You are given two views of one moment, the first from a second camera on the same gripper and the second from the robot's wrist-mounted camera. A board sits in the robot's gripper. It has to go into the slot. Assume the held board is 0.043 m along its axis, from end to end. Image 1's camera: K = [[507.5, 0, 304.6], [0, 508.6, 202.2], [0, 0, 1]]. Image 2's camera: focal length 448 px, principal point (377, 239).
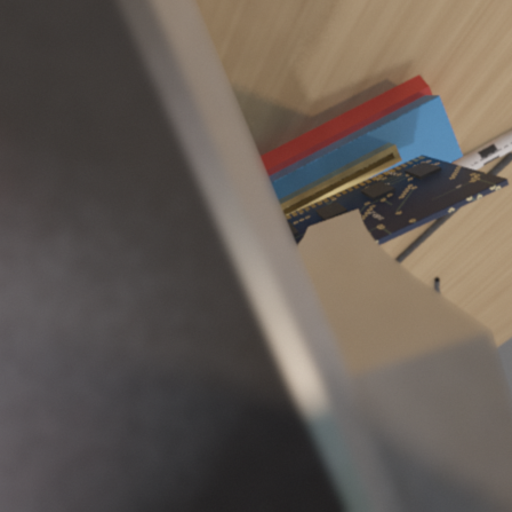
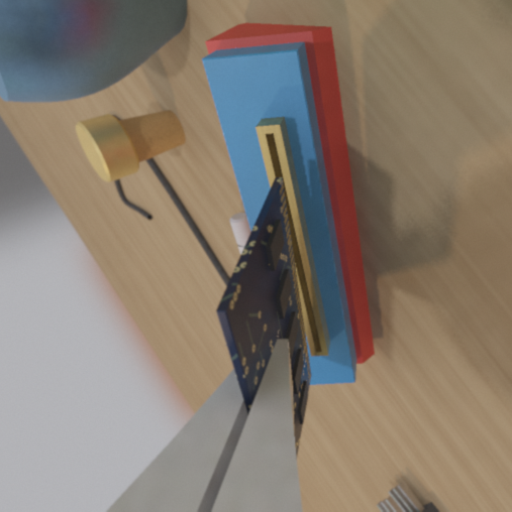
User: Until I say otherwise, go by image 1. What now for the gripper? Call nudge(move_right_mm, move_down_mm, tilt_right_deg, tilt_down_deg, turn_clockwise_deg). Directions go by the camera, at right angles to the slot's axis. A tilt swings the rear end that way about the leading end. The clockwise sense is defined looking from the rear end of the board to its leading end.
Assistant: nudge(-7.4, 2.4, -4, 0, -5)
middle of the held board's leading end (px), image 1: (317, 204)
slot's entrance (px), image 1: (290, 209)
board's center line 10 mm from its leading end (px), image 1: (326, 212)
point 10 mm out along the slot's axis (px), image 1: (295, 217)
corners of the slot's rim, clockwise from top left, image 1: (185, 260), (389, 154), (391, 159), (189, 266)
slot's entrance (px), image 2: (298, 260)
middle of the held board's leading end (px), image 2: (296, 292)
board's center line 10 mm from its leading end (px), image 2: (289, 319)
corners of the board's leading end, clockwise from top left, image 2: (276, 182), (283, 182), (311, 371), (306, 371)
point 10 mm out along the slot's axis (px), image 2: (291, 282)
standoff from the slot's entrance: 4.5 mm
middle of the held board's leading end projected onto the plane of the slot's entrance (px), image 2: (299, 282)
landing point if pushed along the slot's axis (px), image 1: (314, 200)
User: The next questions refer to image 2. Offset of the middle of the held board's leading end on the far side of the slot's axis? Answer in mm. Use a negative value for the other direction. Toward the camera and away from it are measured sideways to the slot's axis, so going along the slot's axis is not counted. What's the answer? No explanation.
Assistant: 7.5
